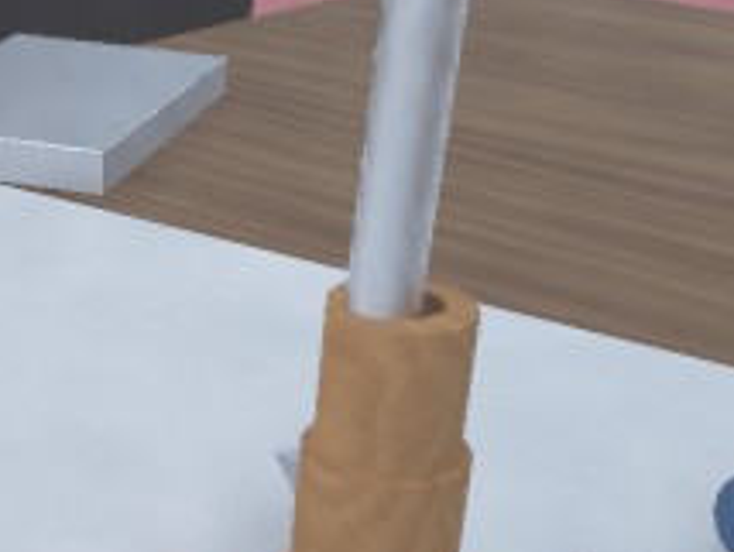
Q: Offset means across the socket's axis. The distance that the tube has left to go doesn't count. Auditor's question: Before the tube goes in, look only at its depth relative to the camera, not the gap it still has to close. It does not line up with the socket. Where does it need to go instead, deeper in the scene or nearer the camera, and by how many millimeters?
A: Deeper in the scene, 3.3 mm
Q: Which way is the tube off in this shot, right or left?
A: It's off to the left.
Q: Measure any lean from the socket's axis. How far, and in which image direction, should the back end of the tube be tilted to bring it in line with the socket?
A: 2° to the left
